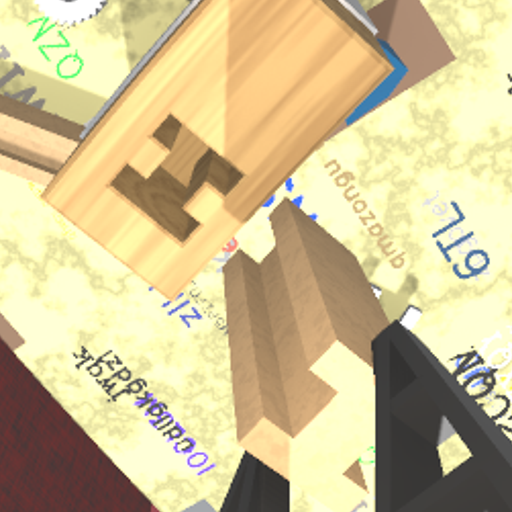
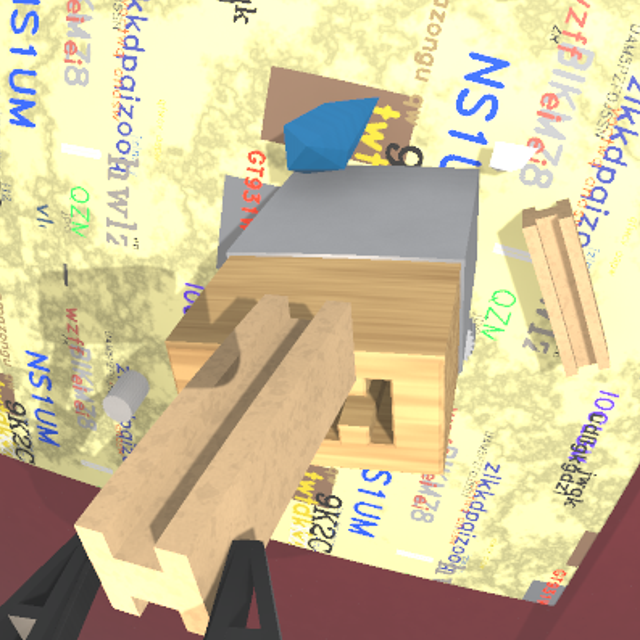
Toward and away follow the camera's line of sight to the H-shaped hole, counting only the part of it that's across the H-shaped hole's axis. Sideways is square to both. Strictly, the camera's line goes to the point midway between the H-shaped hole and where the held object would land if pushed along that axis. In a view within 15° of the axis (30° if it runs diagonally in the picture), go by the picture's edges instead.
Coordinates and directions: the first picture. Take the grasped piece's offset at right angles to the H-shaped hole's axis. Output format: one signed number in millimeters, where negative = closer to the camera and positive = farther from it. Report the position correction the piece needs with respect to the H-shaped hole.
-12.9
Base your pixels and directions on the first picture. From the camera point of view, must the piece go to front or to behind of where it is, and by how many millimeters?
To front, 12.9 mm
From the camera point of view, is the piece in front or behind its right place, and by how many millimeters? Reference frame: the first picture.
Behind, 12.9 mm
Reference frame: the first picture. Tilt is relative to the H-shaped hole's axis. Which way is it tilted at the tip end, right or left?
left
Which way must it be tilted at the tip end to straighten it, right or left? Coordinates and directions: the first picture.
right
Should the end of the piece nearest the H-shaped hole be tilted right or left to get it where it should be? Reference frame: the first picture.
right
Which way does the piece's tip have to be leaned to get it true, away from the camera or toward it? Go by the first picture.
Toward
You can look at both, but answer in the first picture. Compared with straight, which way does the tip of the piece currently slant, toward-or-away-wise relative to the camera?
Away from the camera
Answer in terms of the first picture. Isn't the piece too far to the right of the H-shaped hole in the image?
Yes
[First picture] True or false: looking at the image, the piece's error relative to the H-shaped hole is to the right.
True
